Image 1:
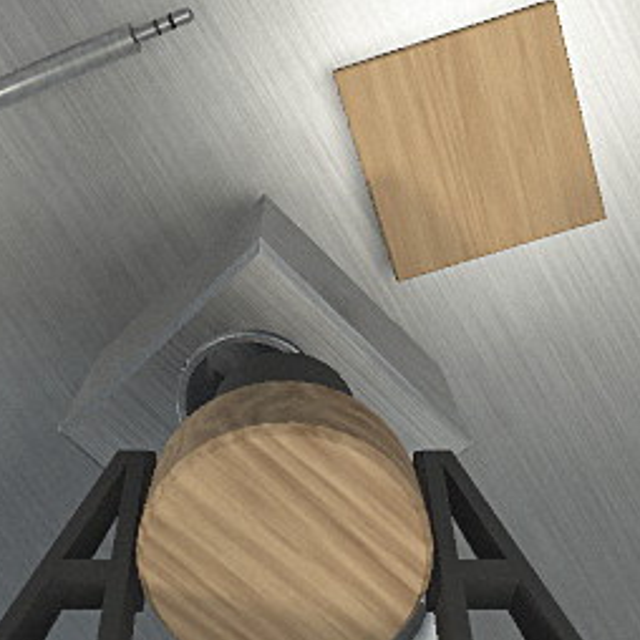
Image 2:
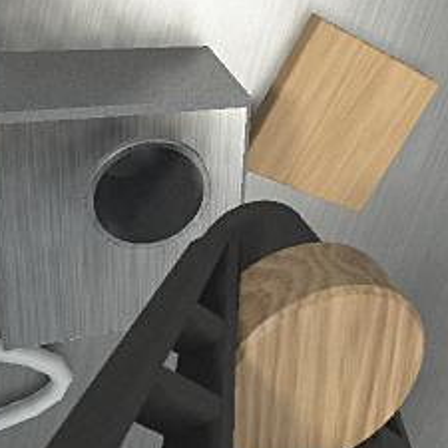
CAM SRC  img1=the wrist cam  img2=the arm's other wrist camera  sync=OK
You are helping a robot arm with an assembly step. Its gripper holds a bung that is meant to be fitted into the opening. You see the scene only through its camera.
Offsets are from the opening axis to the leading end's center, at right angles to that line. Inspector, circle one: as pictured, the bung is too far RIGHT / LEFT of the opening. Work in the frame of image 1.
Right
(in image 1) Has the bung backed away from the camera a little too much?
No
